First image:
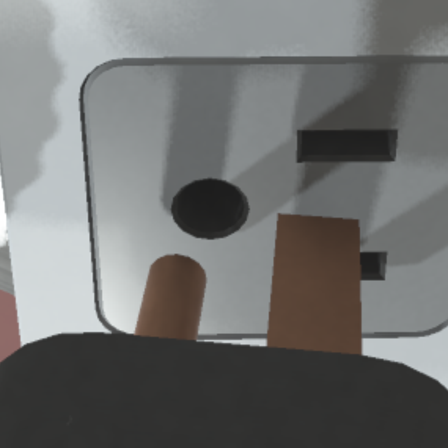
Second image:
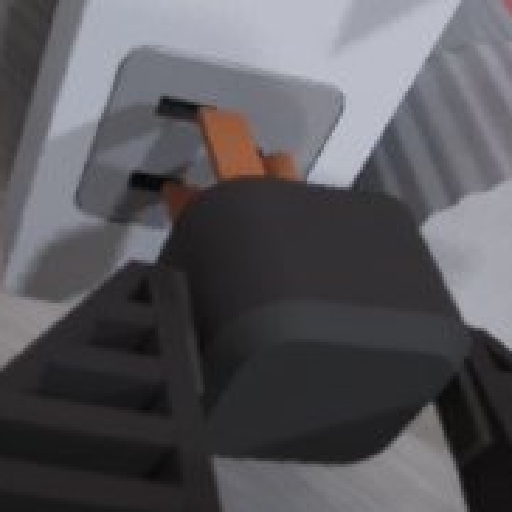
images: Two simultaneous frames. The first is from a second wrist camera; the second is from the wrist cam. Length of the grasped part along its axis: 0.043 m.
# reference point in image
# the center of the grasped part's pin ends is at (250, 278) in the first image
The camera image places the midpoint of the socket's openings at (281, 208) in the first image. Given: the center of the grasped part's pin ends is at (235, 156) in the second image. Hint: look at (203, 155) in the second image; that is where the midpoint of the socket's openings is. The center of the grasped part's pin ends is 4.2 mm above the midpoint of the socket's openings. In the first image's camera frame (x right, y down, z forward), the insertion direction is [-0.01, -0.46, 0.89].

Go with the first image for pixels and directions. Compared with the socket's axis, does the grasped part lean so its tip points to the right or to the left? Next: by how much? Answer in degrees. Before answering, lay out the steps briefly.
Tip at (250, 278)
10 mm back along its center line: (239, 372)
If it were straight, that would be at (254, 376)
The difference has a component of 14.9 px to the left
At about 13.76 px/mm, that's 14.9 / 13.76 = 1.1 mm
Its tail end leans asin(1.1 / 10) = 6° that way, so its tip points to the right
So: 6 degrees right
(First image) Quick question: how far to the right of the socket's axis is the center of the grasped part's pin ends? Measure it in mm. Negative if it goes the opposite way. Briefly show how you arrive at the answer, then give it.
Tip at (250, 278), socket at (281, 208)
Gap along the axis ≈ 4.2 mm
Pushed straight in, it lands at (248, 243)
Its miss has a component of 34.8 px to the left
Scale that way ≈ 11.96 px/mm
Offset = 34.8 / 11.96 = 2.9 mm
So: -2.9
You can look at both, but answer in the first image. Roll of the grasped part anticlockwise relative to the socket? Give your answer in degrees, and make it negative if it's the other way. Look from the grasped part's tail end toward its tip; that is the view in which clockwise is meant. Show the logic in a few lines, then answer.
Across its tip, its midline runs from (150, 270) to (352, 287)
Matched to the socket, that would run from (150, 272) to (352, 285)
So it's rolled about 1° clockwise
So: -1
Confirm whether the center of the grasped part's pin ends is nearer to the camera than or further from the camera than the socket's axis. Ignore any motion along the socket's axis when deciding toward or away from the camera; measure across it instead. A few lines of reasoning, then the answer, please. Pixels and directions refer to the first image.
The first image: tip at (250, 278), socket at (281, 208)
The second image: tip at (235, 156), socket at (203, 155)
Let g be the gap along the axis, d the offset away from the first image's camera, and s the offset to the right in the first image
s ≈ -2.9 mm
In the first image it looks 5.3 mm out along the axis: 0.64 g + 0.77 d + 0.02 s = 5.3
In the second image it looks 1.0 mm out along the axis: 0.61 g - 0.72 d - 0.34 s = 1.0
Solving: g = 4.2 mm, d = 3.5 mm
So: further
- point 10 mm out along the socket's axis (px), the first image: (289, 295)
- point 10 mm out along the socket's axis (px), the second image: (212, 200)
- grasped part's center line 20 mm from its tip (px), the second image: (271, 261)
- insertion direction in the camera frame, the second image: [0.00, -0.75, 0.67]
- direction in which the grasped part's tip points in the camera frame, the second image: [-0.10, -0.78, 0.62]
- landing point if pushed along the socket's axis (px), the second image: (231, 138)
